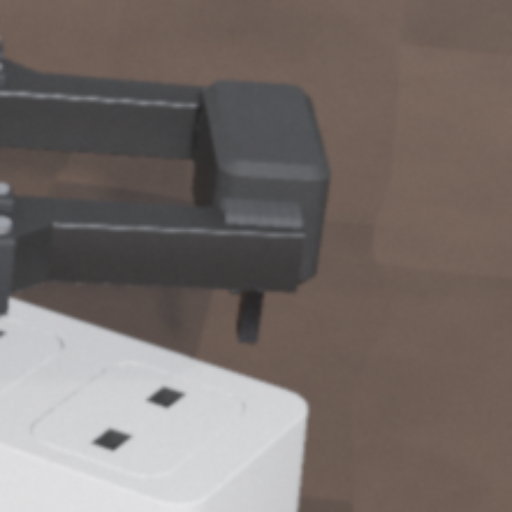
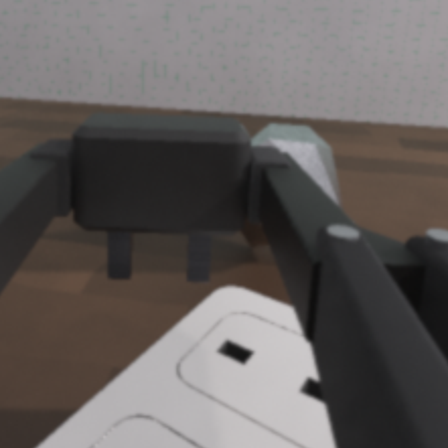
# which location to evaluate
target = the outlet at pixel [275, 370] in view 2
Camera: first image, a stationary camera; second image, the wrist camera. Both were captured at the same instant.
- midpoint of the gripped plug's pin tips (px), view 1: [241, 312]
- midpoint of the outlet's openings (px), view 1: [139, 418]
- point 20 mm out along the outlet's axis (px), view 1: [145, 332]
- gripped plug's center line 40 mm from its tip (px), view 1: [264, 143]
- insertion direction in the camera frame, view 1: [-0.07, 0.88, 0.48]
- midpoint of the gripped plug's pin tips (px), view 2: [158, 278]
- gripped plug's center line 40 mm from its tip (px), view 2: [162, 140]
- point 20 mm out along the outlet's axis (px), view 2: [282, 297]
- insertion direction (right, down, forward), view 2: [-0.03, 0.97, 0.26]
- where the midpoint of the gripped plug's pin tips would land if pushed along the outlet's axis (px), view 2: [158, 308]
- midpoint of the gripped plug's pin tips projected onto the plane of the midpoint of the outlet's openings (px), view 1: [237, 352]

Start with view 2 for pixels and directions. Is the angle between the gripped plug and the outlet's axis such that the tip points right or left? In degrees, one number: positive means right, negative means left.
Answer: 0

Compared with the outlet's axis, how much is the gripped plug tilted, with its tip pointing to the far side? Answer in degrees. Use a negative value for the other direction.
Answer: -2

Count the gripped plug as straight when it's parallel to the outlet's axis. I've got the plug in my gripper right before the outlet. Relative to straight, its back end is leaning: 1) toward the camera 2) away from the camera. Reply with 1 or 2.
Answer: 2

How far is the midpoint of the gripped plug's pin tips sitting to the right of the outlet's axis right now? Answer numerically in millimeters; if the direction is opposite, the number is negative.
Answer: -31.4

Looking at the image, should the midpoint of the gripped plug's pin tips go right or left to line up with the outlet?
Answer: right

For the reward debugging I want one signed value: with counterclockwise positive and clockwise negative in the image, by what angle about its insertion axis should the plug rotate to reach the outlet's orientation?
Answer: -34°

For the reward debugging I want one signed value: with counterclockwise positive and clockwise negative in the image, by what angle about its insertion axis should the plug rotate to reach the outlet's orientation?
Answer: -34°

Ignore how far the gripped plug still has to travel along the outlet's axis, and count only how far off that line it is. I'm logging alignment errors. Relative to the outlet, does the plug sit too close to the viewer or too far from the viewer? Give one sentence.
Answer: It sits too far from the viewer.
